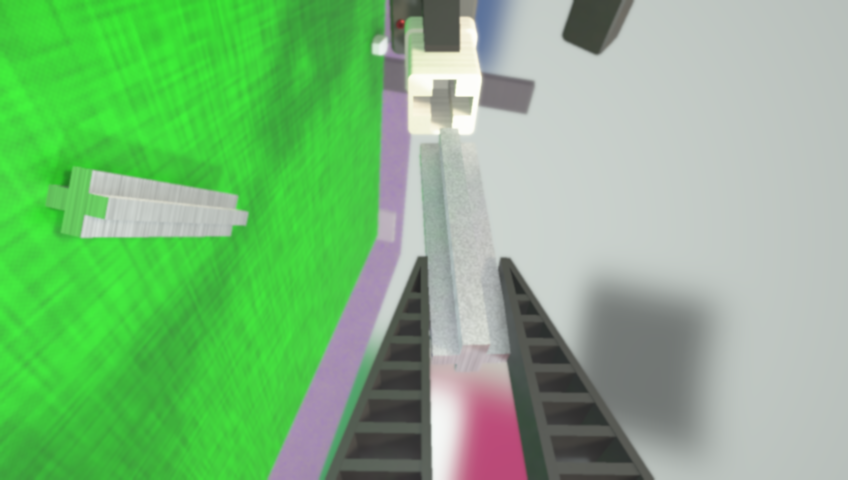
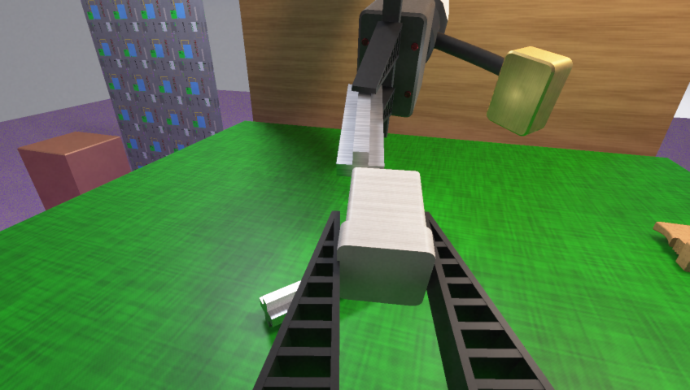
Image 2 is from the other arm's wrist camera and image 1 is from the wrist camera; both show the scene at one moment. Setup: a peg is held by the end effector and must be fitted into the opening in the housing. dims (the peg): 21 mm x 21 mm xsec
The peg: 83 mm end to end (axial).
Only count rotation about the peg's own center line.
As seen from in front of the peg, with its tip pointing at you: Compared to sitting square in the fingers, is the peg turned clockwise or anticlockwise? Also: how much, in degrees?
0 degrees
